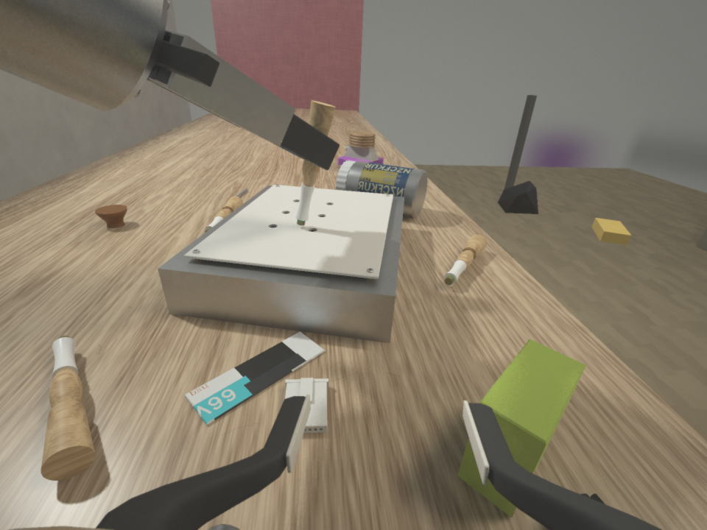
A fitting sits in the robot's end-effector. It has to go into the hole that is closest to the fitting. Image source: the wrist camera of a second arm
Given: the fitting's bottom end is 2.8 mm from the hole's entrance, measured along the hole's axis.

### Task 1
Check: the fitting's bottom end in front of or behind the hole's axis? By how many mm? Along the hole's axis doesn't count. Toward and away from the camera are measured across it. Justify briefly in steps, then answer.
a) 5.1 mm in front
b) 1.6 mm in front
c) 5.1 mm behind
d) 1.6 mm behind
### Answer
Tip at (300, 224), hole at (312, 229)
Gap along the axis ≈ 2.8 mm
Pushed straight in, it lands at (300, 227)
Its miss has a component of 2.6 px away from the viewer
Scale that way ≈ 0.51 px/mm
Offset = 2.6 / 0.51 = 5.1 mm
Answer: c
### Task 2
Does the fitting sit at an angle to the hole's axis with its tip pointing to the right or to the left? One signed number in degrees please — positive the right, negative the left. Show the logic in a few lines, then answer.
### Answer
Tip at (300, 224)
50 mm back along its center line: (313, 158)
If it were straight, that would be at (298, 157)
The difference has a component of 14.6 px to the right
At about 1.44 px/mm, that's 14.6 / 1.44 = 10.1 mm
Its tail end leans asin(10.1 / 50) = 12° that way, so its tip points to the left
Answer: -12
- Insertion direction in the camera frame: [-0.04, 0.88, 0.48]
